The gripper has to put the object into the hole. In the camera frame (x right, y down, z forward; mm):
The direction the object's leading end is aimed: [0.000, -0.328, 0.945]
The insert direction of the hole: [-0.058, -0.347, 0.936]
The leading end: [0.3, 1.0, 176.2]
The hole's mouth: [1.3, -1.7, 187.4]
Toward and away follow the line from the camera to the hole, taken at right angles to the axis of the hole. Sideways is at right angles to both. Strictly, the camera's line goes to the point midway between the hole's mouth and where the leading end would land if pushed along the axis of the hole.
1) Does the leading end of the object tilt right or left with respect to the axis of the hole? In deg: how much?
right, 3°
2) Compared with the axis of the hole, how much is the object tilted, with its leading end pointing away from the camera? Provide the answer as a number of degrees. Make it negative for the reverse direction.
2
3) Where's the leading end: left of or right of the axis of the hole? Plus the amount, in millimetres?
left, 1.5 mm
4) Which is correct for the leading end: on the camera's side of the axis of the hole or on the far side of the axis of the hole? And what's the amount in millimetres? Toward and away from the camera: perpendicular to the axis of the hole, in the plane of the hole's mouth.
camera's side, 1.7 mm
